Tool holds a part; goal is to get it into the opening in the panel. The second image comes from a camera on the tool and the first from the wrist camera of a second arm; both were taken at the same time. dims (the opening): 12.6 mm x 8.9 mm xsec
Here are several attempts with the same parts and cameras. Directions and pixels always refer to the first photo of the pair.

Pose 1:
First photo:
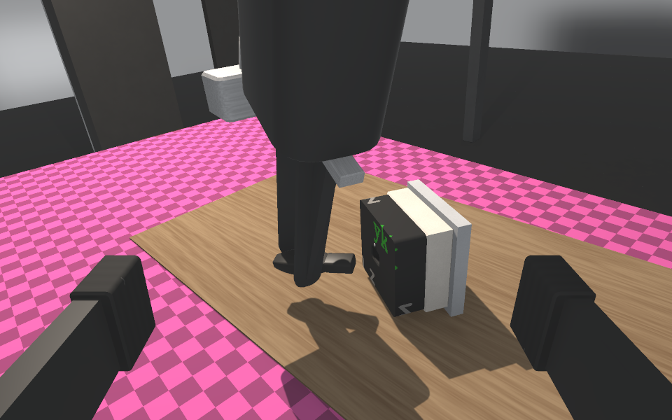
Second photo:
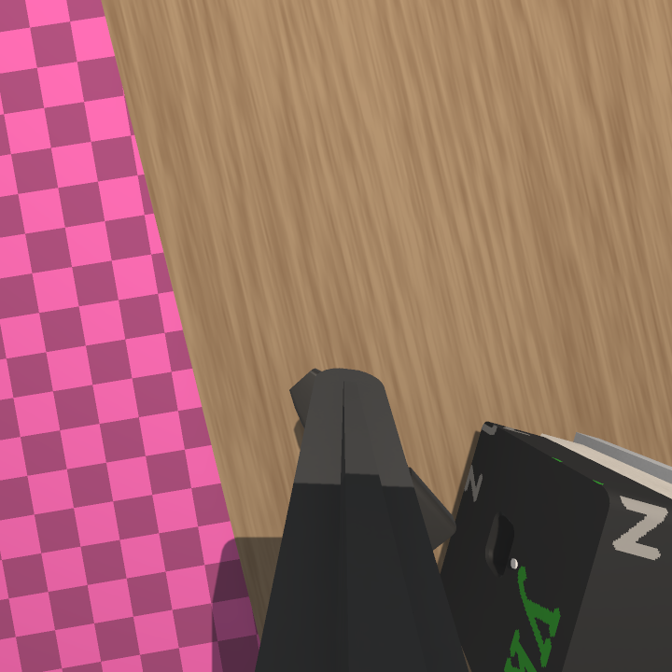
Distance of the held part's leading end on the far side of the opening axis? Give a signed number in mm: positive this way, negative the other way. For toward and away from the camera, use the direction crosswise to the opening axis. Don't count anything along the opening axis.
-1.8

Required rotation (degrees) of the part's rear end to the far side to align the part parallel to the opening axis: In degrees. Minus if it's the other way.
-31

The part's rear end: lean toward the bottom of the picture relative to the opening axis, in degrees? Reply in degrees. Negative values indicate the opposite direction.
-14
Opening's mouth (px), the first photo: [375, 255]
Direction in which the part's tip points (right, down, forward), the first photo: [0.94, -0.01, -0.33]

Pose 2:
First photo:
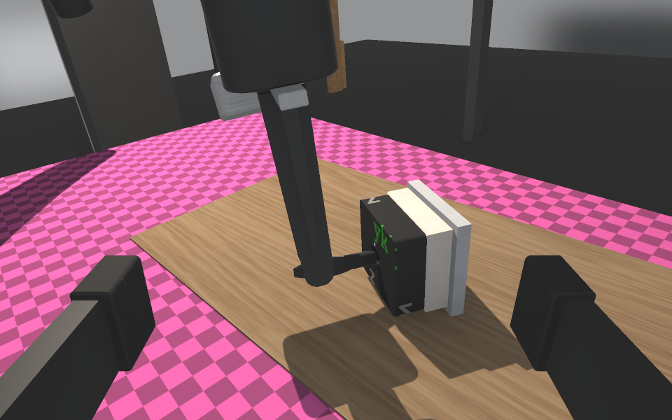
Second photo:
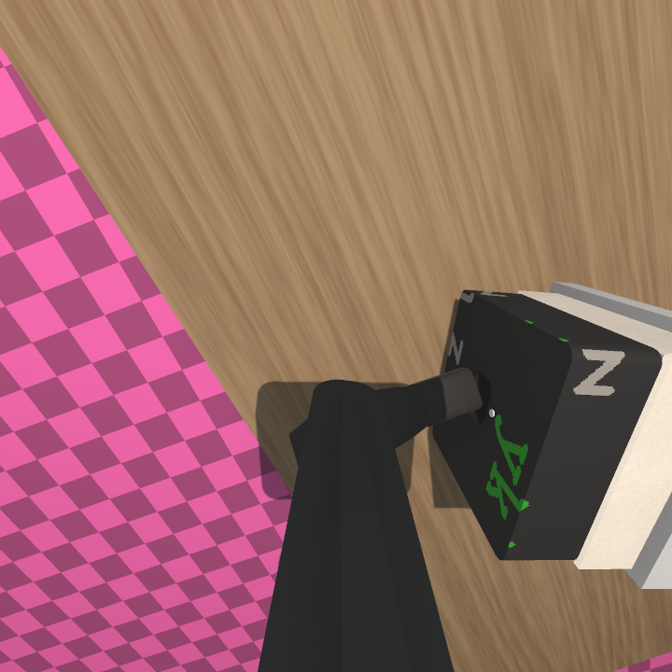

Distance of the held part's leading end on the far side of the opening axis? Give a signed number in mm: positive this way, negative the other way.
+3.0

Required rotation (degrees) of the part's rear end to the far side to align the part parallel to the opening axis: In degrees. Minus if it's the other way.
+20

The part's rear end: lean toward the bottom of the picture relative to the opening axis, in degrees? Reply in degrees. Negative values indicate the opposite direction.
-1
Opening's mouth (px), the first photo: [375, 255]
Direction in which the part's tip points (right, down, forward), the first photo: [0.84, -0.10, 0.54]

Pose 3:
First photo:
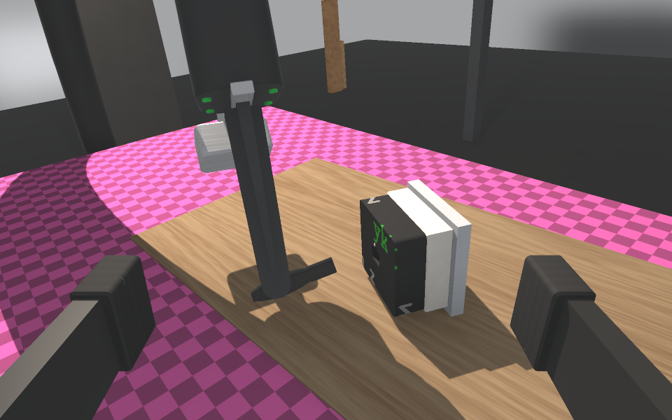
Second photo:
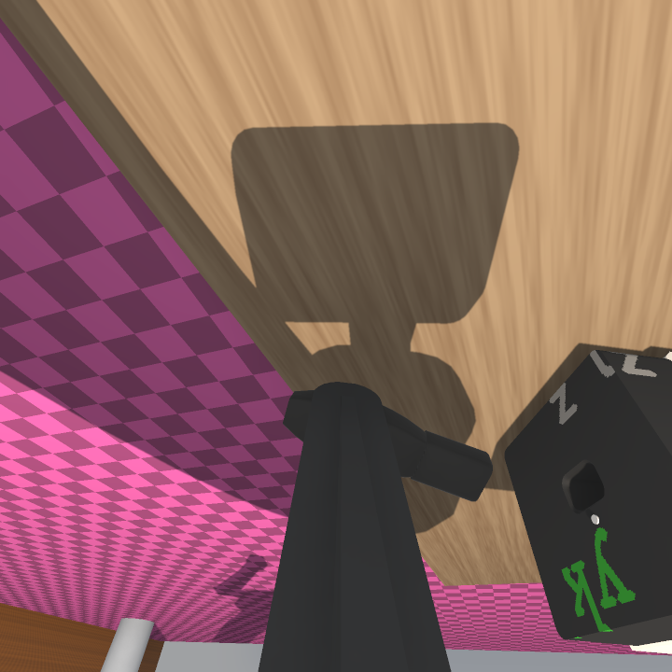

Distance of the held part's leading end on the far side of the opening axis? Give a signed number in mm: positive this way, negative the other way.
-0.2

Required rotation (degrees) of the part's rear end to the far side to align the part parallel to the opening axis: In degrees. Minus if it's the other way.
-11

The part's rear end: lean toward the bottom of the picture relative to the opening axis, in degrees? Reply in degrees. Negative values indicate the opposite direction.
+8
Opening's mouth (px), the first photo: [375, 255]
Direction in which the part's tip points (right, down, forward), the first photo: [0.93, -0.36, 0.05]
